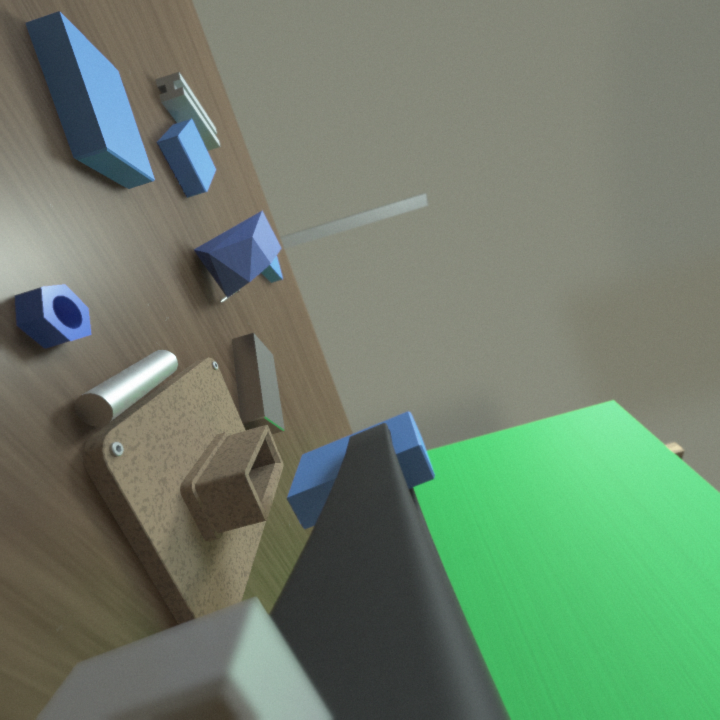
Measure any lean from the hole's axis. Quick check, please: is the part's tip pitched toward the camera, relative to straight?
No
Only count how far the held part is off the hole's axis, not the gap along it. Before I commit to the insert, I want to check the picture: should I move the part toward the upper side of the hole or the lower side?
Move it toward the upper side in the picture.
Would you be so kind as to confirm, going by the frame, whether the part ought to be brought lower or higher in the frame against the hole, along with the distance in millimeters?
Higher, 12 mm
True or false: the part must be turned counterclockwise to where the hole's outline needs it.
True
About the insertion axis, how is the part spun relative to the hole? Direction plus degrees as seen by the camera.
CW 4.3°
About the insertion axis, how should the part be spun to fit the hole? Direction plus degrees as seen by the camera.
CCW 4.3°
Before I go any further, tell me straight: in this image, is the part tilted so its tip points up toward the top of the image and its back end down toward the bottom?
No
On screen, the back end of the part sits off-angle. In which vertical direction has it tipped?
Up
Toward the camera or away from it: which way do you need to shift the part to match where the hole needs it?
Away
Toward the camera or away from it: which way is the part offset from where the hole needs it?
Toward
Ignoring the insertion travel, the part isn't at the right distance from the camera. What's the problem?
It's too close to the camera.
